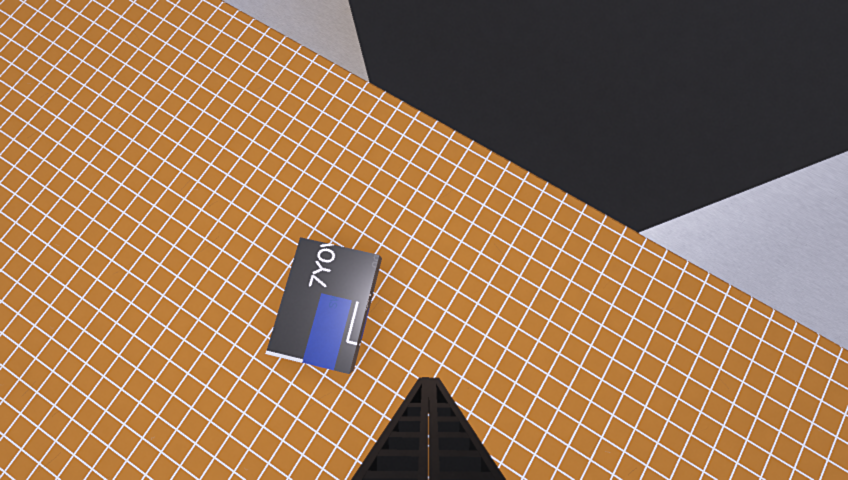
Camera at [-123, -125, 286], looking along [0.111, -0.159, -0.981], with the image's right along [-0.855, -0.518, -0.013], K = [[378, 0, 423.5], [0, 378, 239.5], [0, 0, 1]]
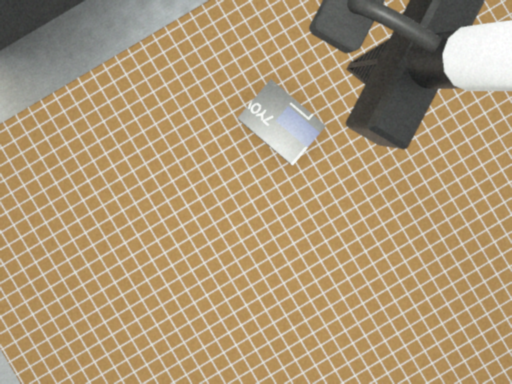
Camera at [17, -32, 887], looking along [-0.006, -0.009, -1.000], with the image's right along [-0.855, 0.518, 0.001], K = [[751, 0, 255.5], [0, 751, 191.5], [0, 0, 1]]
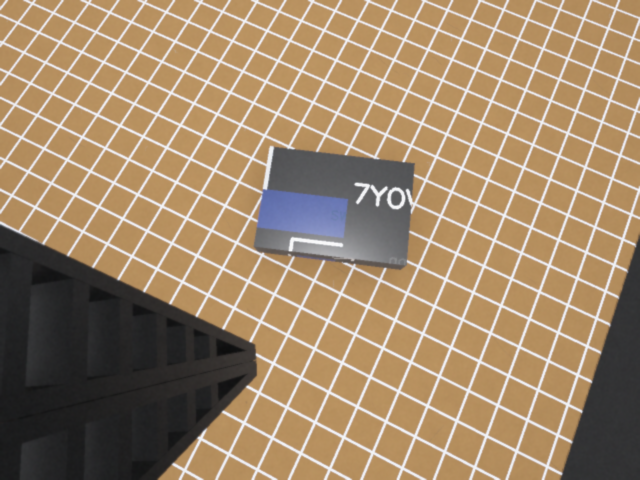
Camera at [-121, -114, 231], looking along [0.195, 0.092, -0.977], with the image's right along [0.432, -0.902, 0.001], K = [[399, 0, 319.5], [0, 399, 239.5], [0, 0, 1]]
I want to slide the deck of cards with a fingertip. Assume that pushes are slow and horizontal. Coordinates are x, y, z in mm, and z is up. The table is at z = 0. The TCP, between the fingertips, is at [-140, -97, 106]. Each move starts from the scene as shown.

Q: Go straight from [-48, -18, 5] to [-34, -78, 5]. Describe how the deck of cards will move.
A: It slides, and turns clockwise by about 25° (seen from above).

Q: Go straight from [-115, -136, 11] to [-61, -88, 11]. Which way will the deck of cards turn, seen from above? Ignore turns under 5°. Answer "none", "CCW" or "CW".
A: CW

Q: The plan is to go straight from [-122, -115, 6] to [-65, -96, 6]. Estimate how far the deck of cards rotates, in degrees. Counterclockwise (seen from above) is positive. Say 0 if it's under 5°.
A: 0
